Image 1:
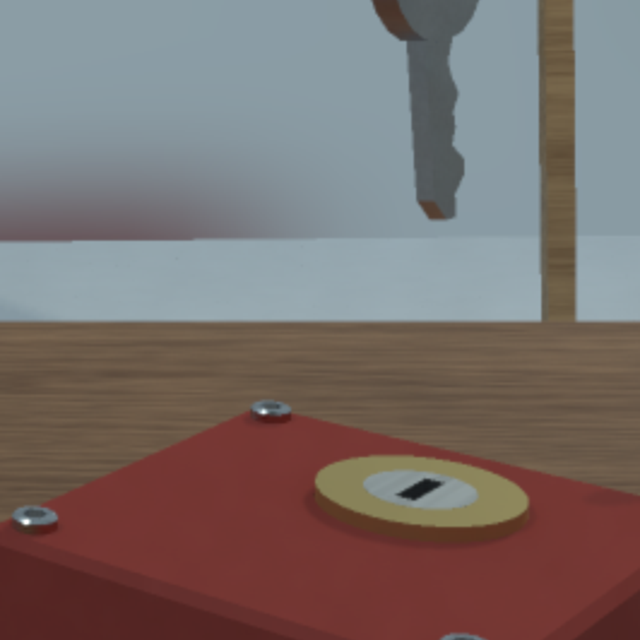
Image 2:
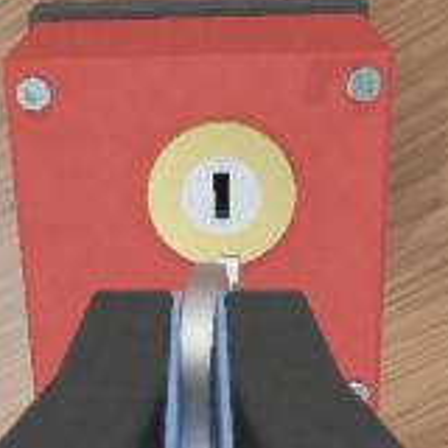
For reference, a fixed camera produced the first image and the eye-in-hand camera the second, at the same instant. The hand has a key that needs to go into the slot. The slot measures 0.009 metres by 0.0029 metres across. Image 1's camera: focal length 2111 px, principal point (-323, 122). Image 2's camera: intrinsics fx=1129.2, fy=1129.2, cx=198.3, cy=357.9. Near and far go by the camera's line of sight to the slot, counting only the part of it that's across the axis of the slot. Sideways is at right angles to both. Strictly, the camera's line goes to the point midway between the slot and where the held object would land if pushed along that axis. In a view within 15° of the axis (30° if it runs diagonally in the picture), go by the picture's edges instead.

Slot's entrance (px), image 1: (420, 489)
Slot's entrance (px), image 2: (221, 196)
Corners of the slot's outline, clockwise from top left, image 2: (213, 172), (229, 172), (229, 219), (214, 220)
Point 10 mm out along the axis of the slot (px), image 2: (222, 212)
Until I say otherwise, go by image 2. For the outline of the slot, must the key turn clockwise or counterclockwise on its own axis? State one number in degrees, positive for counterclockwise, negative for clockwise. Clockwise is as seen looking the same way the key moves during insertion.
+2
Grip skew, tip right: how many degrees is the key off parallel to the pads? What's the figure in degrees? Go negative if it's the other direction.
+7
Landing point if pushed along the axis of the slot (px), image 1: (427, 492)
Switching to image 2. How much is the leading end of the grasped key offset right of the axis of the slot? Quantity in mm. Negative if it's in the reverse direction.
+1.1
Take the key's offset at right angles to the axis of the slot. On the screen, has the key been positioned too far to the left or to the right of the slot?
It has been positioned too far to the right.
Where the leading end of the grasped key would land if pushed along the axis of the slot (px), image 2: (227, 198)
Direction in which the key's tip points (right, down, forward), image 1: [0.10, 0.99, 0.10]
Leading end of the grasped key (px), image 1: (442, 218)
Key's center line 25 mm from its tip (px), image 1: (430, 27)
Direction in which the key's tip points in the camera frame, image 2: [0.12, -0.42, 0.90]
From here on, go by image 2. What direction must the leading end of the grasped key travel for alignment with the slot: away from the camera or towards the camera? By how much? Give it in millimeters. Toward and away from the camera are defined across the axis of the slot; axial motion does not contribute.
Towards, 0.4 mm
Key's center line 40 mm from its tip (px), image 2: (202, 383)
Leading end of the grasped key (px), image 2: (233, 269)
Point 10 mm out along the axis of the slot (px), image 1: (424, 418)
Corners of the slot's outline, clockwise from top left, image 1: (394, 495), (425, 478), (445, 483), (415, 501)
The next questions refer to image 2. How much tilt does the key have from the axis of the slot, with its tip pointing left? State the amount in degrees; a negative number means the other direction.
-7
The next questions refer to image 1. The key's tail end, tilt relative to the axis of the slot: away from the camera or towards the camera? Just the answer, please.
Away
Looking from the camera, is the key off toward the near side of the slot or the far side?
Near side
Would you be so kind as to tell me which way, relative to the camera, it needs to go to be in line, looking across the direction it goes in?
Away from the camera
